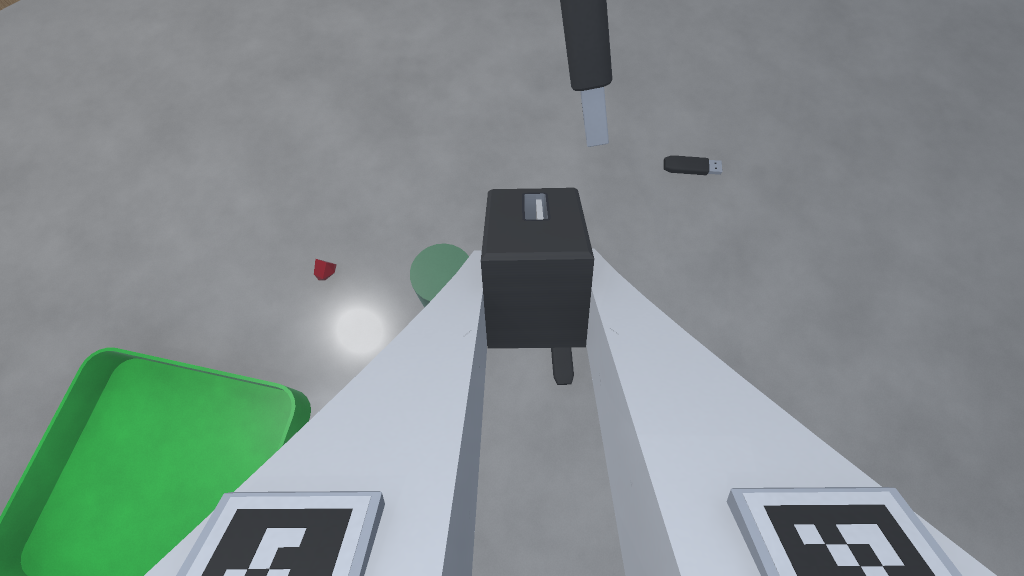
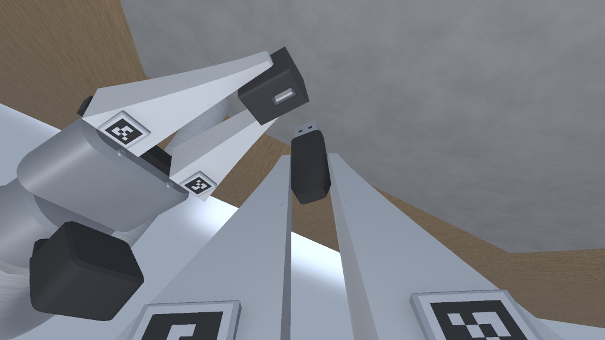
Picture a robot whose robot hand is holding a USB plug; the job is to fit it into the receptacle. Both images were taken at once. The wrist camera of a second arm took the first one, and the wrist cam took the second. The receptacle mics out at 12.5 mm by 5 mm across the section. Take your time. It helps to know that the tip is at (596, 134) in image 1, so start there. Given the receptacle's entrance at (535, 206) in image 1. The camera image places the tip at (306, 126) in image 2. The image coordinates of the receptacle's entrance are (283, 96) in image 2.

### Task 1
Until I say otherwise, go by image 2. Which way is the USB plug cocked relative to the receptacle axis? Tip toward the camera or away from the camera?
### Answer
away
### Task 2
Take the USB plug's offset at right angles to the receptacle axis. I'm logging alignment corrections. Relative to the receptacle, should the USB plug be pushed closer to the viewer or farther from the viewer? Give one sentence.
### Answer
It should be pushed closer to the viewer.
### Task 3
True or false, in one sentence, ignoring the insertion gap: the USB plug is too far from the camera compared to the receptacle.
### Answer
True, it is too far from the camera.
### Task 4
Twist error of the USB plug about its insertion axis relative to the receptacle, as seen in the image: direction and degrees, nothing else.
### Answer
clockwise 4°
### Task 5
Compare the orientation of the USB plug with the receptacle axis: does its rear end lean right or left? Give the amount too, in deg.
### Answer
left, 5°
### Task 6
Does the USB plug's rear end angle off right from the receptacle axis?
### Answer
no
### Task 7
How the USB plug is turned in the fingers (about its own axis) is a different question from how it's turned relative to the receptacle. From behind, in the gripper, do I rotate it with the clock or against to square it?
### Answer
with
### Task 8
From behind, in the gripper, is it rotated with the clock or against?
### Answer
against
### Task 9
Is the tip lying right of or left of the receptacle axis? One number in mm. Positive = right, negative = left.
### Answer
8.5
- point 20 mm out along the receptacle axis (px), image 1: (536, 117)
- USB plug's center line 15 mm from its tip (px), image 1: (588, 61)
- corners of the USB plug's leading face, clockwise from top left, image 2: (294, 127), (315, 119), (319, 126), (297, 134)
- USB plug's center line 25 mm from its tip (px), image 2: (308, 155)
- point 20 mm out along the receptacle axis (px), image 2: (287, 120)
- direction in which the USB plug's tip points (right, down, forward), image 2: [-0.03, -0.64, 0.77]
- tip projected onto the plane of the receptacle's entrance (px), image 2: (302, 110)
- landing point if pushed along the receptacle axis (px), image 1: (591, 195)
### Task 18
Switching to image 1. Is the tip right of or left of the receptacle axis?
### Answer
right
